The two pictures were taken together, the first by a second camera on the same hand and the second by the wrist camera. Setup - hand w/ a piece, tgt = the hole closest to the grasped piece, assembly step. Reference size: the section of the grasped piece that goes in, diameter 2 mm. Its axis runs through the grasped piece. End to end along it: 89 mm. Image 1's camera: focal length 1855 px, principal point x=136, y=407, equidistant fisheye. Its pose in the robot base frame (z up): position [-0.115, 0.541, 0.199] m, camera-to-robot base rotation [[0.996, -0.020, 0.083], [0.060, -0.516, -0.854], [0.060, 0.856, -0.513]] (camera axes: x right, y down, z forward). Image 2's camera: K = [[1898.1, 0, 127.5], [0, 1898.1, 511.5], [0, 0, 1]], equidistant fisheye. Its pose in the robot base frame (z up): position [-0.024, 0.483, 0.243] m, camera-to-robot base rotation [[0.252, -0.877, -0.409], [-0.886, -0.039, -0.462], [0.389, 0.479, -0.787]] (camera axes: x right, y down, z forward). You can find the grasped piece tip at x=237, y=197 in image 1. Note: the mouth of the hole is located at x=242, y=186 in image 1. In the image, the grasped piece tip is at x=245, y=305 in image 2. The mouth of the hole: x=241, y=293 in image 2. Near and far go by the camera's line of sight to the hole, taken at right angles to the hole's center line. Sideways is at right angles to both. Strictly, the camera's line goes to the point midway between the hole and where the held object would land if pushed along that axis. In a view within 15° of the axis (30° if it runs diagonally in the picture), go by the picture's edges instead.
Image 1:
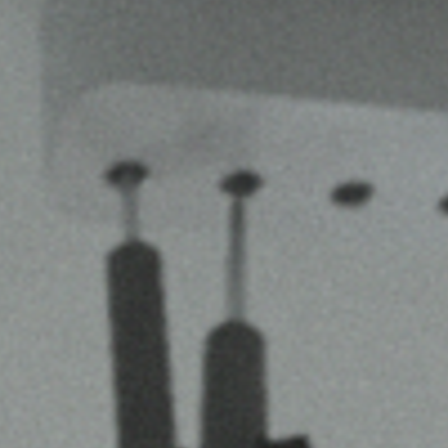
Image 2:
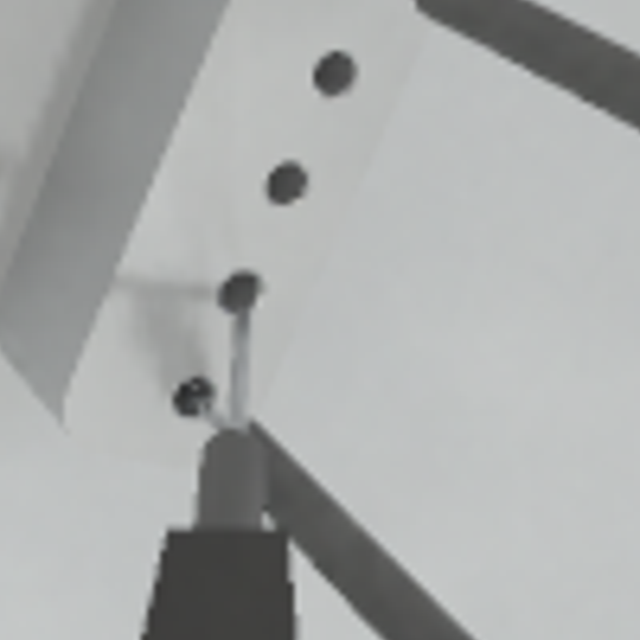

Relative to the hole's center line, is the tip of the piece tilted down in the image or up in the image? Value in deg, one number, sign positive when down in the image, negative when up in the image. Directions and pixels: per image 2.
-20
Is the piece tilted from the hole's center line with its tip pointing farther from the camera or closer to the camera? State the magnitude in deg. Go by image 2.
Farther, 20°
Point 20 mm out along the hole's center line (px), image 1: x=259, y=333
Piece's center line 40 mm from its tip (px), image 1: x=234, y=380
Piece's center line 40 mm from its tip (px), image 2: x=230, y=491
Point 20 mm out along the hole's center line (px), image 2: x=326, y=369
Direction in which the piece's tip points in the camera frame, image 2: [0.09, -0.52, 0.85]
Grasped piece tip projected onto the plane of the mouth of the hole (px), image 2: x=238, y=299
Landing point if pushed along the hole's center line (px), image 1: x=236, y=185
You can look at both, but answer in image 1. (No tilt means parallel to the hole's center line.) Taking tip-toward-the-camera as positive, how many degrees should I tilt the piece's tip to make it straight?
28 degrees
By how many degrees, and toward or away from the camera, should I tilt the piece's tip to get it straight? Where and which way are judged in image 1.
28 degrees, toward the camera.
